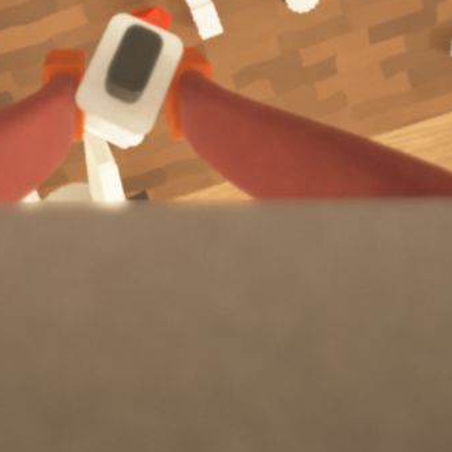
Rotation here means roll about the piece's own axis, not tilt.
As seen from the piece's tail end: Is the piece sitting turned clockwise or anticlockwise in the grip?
clockwise
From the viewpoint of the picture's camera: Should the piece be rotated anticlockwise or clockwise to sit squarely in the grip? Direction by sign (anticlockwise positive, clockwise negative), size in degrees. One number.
26
